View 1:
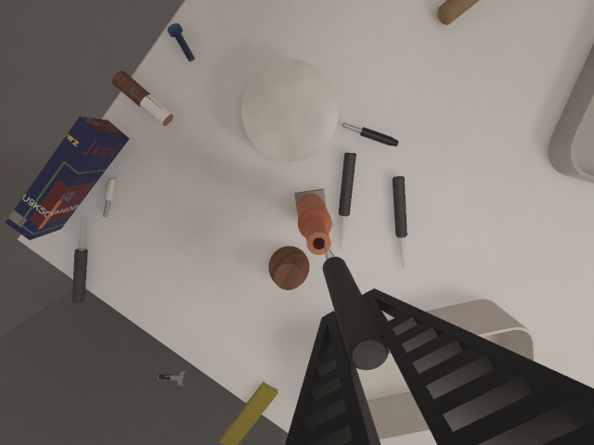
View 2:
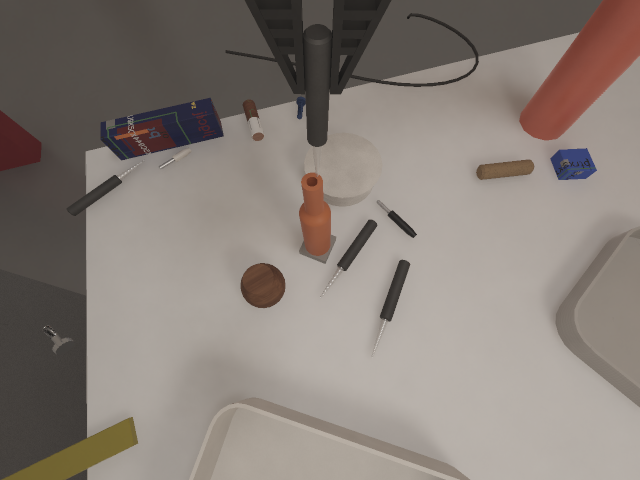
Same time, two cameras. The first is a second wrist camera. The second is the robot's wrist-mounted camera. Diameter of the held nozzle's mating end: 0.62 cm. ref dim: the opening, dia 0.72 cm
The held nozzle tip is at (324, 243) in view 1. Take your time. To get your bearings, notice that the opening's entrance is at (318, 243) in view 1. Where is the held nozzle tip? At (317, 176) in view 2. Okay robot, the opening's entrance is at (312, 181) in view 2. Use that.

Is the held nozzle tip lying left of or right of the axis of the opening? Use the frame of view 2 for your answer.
Right
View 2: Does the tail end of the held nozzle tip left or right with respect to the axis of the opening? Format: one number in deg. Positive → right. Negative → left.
2
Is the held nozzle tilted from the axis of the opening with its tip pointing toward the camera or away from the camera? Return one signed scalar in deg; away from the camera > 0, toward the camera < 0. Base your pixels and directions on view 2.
0
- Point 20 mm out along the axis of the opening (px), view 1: (321, 256)
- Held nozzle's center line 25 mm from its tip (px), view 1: (331, 260)
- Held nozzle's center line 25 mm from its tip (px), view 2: (317, 150)
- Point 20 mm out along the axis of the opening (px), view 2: (310, 162)
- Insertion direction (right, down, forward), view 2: [0.03, 0.38, 0.92]
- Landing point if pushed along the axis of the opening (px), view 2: (317, 181)
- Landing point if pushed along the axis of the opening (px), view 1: (324, 240)
